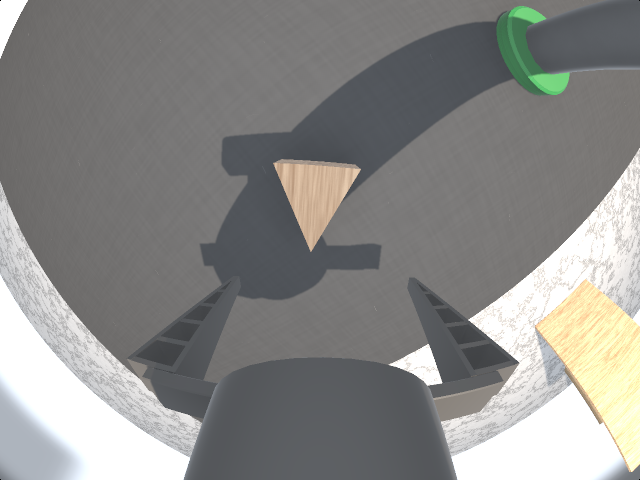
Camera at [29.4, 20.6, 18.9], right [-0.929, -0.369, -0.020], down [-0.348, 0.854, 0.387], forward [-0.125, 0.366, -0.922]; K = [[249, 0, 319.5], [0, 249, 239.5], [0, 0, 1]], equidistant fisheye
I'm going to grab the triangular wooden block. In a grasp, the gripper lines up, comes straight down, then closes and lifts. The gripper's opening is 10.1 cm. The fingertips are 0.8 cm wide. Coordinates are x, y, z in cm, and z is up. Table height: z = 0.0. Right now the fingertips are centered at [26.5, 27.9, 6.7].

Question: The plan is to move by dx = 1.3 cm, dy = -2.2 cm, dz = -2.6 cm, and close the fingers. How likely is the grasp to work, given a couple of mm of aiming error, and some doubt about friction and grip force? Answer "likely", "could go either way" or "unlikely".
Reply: unlikely
